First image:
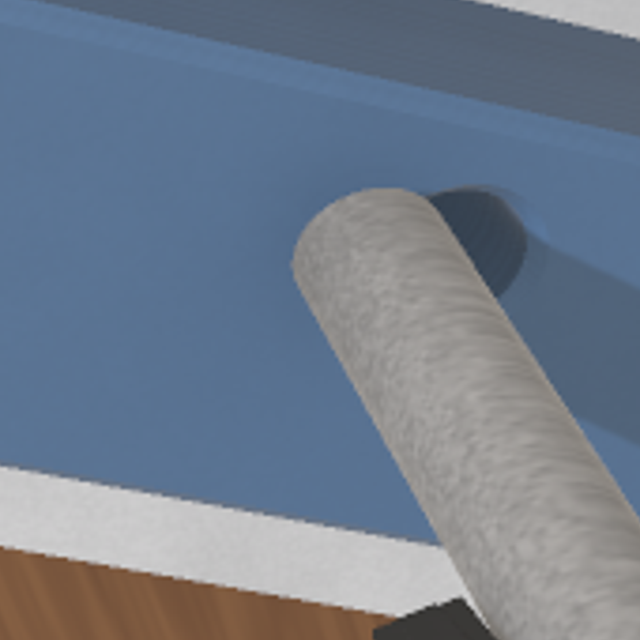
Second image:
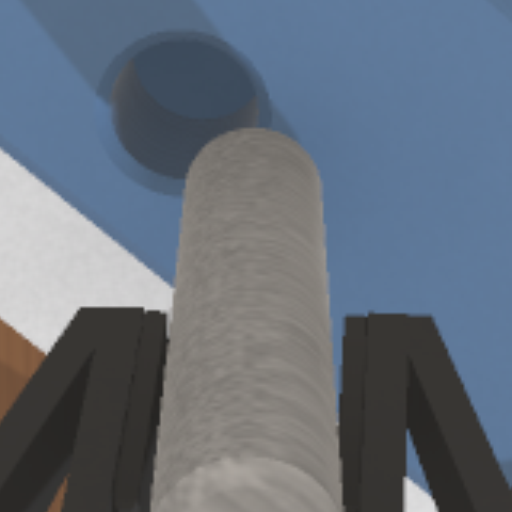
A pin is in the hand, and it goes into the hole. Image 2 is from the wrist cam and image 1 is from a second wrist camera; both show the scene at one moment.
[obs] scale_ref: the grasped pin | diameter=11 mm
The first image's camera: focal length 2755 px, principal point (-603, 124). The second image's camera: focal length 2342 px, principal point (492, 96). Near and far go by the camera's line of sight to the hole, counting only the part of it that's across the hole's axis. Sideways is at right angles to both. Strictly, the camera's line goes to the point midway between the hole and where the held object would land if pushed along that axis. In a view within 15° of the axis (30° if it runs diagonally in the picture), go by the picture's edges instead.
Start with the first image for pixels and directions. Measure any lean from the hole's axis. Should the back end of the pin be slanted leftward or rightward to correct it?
It should be slanted rightward.
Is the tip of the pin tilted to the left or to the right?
The tip is tilted to the right.
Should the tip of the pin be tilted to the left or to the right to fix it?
The tip should be tilted to the left.
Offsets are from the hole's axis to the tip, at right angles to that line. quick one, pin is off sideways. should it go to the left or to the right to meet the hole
to the right
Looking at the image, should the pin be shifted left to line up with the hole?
No
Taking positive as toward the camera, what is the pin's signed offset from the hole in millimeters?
+7 mm
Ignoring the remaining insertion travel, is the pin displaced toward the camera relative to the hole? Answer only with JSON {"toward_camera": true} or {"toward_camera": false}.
{"toward_camera": true}
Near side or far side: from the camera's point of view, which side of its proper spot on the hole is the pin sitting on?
Near side
